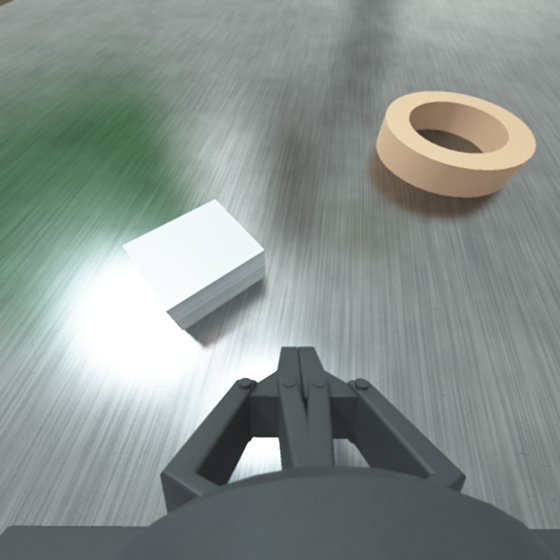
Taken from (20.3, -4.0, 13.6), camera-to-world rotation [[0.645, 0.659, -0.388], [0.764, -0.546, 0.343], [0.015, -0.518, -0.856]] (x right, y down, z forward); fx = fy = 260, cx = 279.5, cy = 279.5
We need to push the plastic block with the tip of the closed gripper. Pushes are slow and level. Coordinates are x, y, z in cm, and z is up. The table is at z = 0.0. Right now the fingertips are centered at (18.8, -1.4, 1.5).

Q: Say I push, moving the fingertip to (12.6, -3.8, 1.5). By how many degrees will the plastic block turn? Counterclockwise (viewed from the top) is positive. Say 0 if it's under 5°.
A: -20

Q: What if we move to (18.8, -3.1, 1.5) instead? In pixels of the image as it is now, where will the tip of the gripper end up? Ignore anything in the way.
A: (268, 390)

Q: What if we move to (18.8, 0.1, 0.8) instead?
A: (318, 347)

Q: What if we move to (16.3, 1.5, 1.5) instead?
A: (306, 291)

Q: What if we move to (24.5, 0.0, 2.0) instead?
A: (431, 457)

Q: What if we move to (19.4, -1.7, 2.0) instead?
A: (302, 376)

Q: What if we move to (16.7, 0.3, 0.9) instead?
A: (293, 315)
